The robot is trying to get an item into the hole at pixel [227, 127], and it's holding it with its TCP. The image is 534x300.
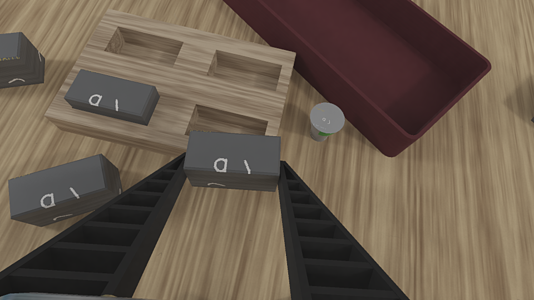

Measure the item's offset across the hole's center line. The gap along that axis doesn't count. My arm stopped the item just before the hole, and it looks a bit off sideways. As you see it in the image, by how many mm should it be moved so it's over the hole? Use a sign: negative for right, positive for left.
+3.4 mm
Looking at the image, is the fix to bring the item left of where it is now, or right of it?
The fix is to bring it left.
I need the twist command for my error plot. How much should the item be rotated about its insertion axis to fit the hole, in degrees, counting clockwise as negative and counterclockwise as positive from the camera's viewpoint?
-9°
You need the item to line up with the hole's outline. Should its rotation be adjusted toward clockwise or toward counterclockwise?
It should be adjusted toward clockwise.
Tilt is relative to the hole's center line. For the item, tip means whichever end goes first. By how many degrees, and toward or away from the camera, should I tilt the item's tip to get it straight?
3 degrees, away from the camera.
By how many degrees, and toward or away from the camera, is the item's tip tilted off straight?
3 degrees, toward the camera.
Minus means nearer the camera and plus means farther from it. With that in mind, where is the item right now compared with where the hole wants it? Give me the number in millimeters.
-28.2 mm
